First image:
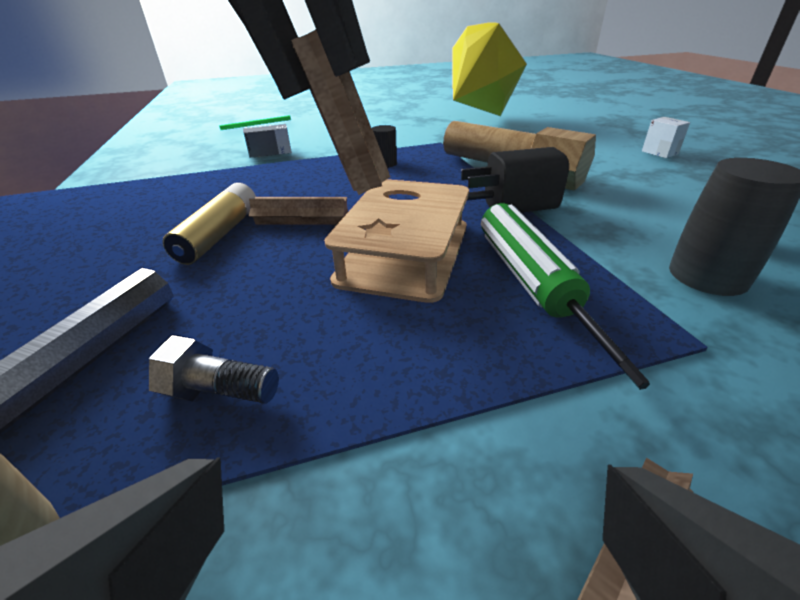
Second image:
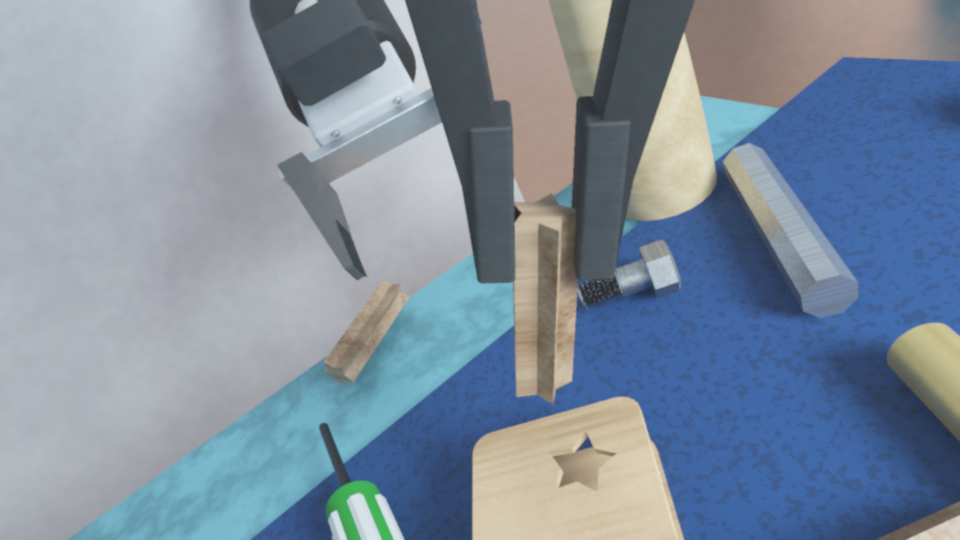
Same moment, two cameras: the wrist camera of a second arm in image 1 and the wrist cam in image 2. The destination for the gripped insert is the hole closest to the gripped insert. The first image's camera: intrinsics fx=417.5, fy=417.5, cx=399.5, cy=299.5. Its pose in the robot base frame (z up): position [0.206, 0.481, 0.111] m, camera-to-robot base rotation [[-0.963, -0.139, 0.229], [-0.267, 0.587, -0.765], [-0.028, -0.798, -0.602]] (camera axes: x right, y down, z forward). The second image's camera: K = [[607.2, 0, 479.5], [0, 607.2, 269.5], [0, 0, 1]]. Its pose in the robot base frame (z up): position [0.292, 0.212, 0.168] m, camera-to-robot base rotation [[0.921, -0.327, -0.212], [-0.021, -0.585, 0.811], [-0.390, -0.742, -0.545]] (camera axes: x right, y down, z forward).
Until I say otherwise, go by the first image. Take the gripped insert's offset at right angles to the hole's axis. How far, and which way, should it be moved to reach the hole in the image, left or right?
2 mm right
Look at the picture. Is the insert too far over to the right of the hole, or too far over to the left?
left
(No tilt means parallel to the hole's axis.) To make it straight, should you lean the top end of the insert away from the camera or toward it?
toward
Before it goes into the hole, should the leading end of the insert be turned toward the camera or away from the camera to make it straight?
away
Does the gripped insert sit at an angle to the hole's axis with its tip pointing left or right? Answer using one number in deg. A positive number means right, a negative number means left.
19
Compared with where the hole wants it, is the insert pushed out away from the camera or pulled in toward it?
Pulled in
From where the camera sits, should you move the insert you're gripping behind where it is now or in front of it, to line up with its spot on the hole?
Behind
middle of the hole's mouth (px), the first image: (378,228)
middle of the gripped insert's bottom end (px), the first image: (371,186)
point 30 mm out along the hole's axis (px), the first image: (374,163)
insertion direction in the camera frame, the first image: [0.03, 0.80, 0.60]
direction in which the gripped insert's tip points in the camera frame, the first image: [0.35, 0.81, 0.48]
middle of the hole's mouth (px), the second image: (580,462)
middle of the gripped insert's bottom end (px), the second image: (540,382)
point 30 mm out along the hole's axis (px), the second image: (545,396)
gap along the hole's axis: 24 mm
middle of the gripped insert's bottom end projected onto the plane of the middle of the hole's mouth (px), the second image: (568,434)
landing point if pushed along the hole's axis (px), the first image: (375,240)
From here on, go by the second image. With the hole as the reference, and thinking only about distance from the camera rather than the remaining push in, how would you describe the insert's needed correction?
Closer to the camera
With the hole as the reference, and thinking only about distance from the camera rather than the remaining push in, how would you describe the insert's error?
Further from the camera than the target
